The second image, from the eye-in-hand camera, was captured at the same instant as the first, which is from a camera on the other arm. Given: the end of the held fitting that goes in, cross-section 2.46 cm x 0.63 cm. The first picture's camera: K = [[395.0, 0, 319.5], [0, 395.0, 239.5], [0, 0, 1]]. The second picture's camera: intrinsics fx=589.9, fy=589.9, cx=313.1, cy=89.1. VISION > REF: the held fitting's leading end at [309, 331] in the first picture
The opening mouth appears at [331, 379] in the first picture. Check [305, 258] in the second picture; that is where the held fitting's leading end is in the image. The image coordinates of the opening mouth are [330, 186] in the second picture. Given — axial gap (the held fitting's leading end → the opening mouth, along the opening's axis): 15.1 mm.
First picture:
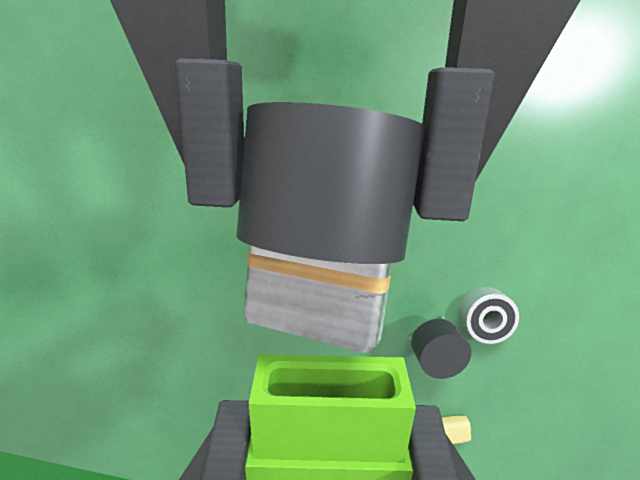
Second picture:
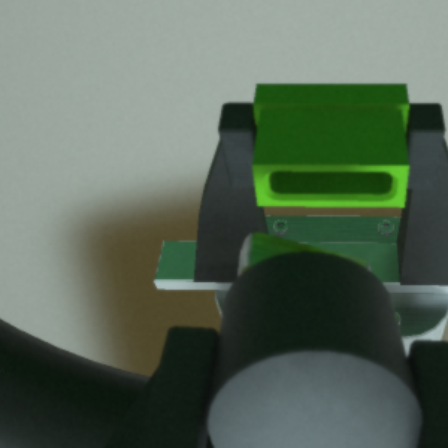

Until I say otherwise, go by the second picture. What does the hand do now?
Swing the held fitting's rear end 4° left and 19° to the far side, pivoting on its leading end. Roll it 21° counterclockwise, as seen from its rear end. Move the held fitting 4 mm right and 3 mm to the near side. Then slide it straight in.
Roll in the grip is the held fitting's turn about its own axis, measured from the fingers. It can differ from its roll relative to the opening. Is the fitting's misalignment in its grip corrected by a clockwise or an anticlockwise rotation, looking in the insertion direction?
Anticlockwise
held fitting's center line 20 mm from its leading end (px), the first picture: [322, 218]
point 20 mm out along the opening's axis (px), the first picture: [336, 298]
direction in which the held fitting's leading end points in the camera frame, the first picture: [-0.12, 0.98, 0.15]
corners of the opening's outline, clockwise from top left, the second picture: [267, 174], [393, 175], [391, 198], [270, 197]
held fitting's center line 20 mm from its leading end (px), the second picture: [310, 336]
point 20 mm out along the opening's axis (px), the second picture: [329, 272]
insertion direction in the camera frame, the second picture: [0.03, -0.64, 0.77]
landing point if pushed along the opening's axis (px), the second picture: [308, 196]
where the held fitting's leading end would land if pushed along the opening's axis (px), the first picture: [308, 391]
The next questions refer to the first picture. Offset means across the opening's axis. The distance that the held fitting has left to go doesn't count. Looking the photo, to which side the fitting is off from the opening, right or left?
Left
